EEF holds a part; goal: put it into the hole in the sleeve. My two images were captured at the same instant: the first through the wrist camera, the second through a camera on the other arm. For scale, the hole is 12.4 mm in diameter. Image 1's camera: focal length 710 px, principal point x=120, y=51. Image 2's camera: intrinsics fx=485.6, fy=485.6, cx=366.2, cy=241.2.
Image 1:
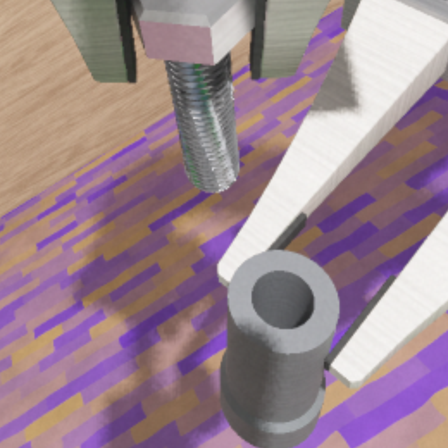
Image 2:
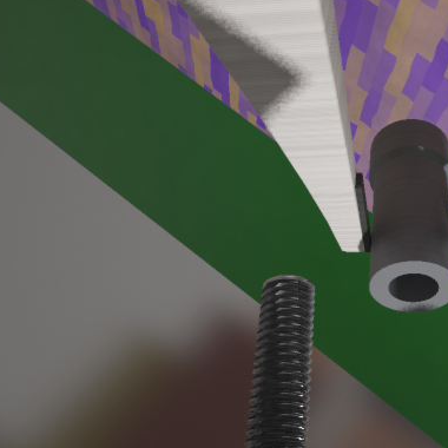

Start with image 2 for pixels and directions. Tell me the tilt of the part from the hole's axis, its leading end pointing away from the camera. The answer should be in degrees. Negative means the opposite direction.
-8

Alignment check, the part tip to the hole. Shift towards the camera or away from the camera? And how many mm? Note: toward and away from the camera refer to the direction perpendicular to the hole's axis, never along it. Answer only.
away, 6.8 mm

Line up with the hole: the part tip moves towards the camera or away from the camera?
away

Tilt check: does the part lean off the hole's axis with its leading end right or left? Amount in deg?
left, 3 deg

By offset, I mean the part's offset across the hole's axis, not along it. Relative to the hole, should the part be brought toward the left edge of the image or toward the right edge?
It should be brought toward the right edge.

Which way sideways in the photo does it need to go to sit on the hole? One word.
right

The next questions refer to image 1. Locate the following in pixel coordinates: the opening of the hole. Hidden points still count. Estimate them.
x=282, y=299

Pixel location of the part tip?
x=212, y=169

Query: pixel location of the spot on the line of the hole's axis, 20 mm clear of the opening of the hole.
x=290, y=246

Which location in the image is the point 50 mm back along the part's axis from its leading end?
x=193, y=23

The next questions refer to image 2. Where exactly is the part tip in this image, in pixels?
x=289, y=286

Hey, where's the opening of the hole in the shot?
x=413, y=288

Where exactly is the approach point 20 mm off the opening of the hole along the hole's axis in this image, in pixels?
x=415, y=364

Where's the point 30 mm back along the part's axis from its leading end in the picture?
x=277, y=427

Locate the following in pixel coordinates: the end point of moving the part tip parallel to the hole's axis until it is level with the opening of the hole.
x=293, y=263

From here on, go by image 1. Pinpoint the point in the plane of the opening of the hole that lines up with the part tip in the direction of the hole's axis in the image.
x=212, y=186

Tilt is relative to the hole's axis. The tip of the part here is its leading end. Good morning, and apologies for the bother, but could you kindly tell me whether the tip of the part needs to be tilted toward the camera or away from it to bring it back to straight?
Toward

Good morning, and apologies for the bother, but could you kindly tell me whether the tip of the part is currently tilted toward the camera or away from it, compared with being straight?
Away
